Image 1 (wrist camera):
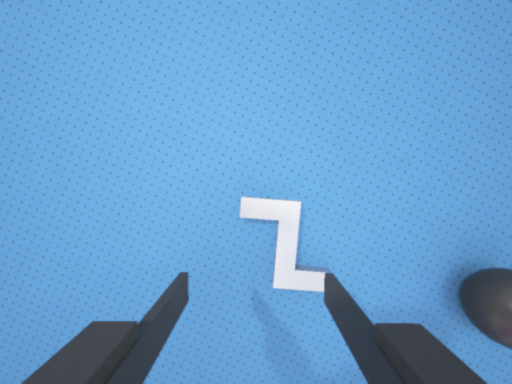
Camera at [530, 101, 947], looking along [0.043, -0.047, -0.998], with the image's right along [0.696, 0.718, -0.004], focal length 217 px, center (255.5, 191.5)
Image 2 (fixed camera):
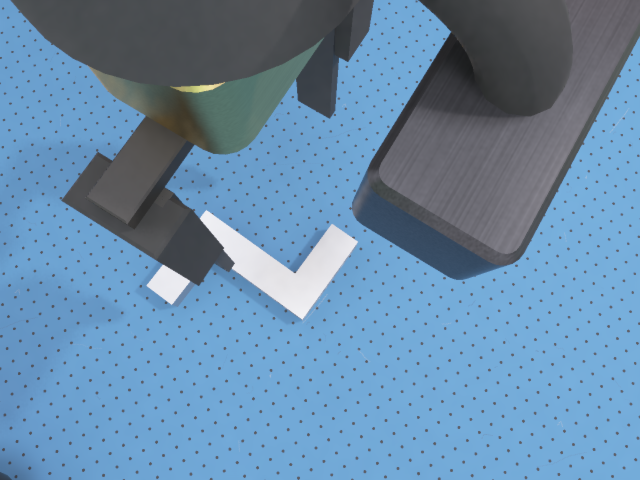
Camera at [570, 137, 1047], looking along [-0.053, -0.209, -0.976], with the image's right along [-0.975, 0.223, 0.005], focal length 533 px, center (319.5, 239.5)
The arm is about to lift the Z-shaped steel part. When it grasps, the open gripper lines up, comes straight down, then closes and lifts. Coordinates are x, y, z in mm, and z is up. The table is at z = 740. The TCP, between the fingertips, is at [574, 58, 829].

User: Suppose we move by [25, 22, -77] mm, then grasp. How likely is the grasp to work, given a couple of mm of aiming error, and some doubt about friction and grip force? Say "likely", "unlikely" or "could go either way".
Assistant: could go either way

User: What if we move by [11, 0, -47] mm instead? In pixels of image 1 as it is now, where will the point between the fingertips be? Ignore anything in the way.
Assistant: [266, 266]

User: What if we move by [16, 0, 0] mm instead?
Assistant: [275, 306]

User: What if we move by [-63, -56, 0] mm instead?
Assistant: [106, 275]

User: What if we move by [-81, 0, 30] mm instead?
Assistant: [118, 185]

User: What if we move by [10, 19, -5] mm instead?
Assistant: [290, 272]

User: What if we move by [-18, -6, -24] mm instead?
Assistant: [231, 255]
